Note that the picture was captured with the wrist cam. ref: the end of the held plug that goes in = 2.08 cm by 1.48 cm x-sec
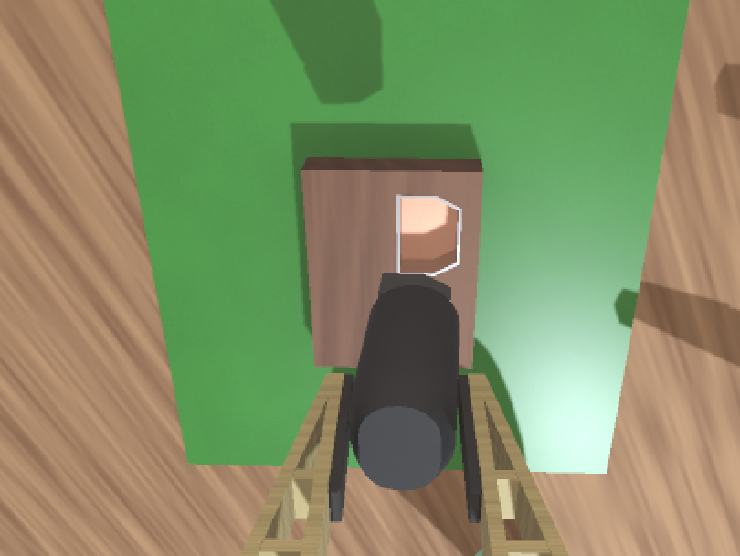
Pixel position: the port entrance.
(428, 236)

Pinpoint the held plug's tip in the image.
(416, 315)

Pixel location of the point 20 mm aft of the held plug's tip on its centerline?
(410, 366)

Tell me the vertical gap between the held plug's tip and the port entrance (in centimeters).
3.8

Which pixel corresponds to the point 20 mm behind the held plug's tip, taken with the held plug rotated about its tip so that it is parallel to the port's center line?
(415, 365)

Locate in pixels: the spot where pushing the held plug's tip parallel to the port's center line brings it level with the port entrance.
(419, 244)

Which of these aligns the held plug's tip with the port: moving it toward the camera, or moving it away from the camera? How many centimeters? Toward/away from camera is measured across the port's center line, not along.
0.2 cm toward

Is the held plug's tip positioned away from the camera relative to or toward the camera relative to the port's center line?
Away

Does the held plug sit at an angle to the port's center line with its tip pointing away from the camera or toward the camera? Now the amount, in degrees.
1.2° toward

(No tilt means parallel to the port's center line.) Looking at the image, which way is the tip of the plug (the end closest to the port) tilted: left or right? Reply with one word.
right

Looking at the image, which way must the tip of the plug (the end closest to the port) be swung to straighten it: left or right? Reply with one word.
left

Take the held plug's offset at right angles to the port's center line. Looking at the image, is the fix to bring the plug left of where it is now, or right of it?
The fix is to bring it right.

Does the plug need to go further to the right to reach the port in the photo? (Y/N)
Y
